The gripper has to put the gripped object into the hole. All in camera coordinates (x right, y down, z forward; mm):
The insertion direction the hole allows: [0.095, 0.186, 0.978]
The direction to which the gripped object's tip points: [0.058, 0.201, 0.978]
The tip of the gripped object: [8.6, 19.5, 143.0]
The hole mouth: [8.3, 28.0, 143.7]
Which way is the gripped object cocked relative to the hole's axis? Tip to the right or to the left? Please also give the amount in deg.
2° left

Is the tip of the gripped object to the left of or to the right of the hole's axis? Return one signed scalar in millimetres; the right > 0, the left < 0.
1

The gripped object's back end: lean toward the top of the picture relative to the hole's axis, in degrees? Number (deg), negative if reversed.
1

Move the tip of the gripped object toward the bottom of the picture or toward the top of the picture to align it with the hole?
Down
